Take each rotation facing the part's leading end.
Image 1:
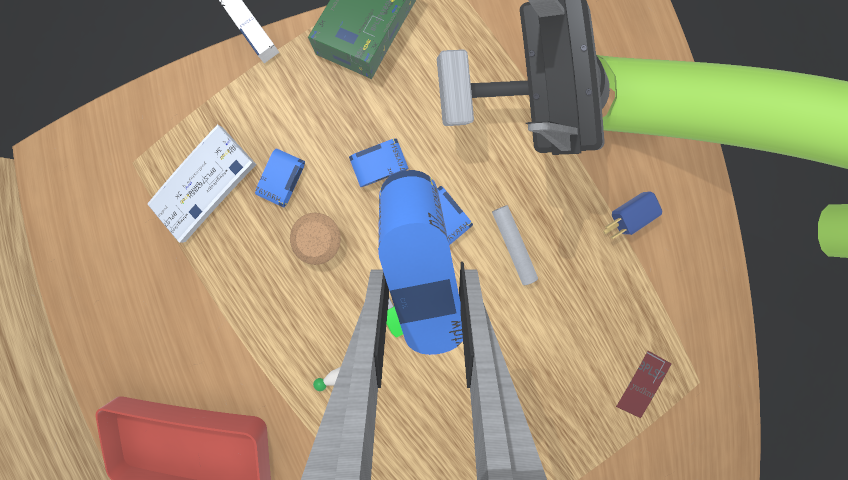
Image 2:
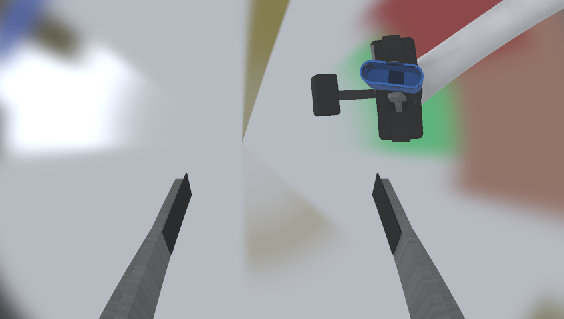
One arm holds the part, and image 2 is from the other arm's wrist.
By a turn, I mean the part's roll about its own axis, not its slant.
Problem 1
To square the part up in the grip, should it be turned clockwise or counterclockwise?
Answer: Counterclockwise
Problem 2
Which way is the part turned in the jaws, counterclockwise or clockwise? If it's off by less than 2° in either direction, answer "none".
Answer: Clockwise
